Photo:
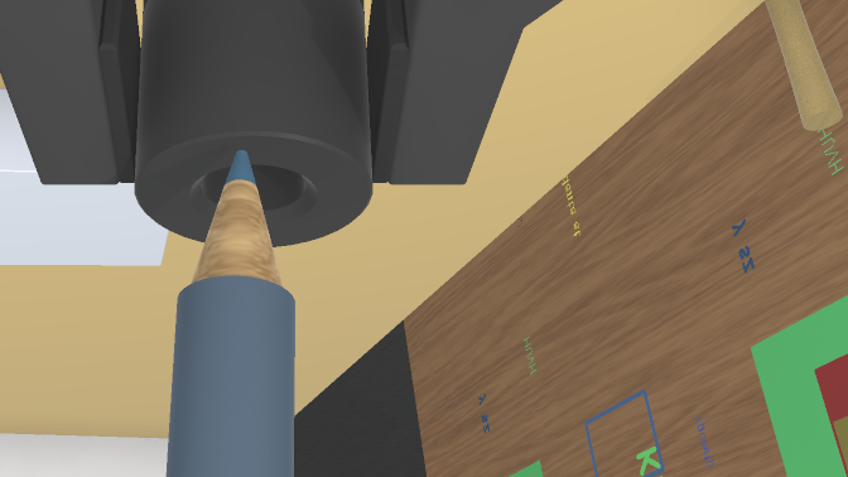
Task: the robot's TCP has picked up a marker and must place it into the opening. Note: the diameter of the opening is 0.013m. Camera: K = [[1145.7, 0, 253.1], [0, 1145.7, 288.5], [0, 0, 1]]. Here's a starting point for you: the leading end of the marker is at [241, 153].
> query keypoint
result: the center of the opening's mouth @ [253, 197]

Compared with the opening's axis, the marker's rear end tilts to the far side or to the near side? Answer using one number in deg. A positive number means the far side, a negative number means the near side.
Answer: -3
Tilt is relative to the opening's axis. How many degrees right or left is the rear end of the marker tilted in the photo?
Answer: 2° left.
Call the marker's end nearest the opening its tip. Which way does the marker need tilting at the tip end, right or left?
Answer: Left
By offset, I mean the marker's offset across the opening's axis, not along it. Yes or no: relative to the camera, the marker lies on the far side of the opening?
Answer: No
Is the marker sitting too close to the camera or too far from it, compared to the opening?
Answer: Too close
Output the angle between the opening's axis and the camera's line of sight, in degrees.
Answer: 61°
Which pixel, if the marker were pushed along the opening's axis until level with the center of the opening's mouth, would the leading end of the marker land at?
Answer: [241, 137]
